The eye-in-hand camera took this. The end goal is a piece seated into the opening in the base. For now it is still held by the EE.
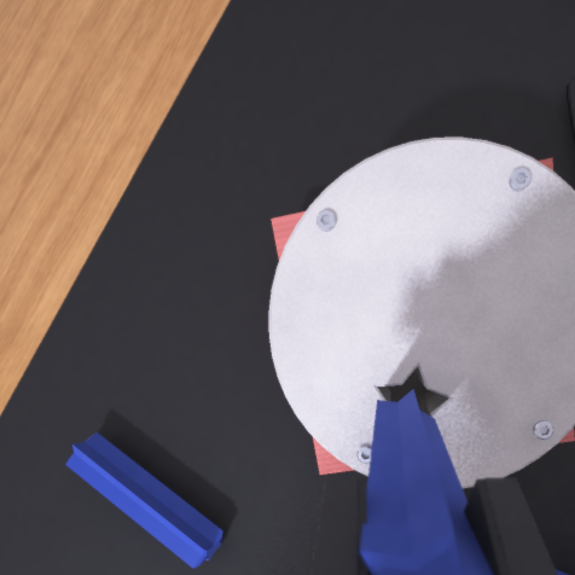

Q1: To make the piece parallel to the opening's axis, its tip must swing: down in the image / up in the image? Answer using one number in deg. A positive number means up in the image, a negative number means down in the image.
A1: -5.6
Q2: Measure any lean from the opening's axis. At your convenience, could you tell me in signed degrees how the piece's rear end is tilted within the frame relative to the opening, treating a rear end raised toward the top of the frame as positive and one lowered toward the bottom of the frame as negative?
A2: -5.6°
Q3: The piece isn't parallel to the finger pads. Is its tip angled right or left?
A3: Right
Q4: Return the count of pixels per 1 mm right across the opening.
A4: 3.0
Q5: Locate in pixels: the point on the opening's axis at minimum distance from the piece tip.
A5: x=411, y=405
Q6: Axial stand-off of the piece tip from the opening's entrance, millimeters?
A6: Hard to tell when looking along the axis: probably 0 to 5 mm. A look from the side would help.
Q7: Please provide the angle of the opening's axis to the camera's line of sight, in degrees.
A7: 9.3°
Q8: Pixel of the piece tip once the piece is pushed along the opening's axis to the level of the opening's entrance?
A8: x=402, y=416
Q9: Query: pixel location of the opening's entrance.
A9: x=411, y=404
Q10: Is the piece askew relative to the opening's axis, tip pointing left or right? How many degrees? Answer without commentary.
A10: Left, 0.7°
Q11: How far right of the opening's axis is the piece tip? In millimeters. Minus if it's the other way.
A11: -2.9
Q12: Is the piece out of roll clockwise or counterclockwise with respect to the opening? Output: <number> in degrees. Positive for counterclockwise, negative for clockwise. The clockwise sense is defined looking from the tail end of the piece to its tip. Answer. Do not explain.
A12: -9.6
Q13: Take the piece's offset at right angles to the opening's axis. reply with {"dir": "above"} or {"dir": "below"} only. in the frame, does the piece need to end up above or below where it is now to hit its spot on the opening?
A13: {"dir": "above"}
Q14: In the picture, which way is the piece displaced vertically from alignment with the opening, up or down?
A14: Down
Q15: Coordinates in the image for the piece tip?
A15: x=402, y=417
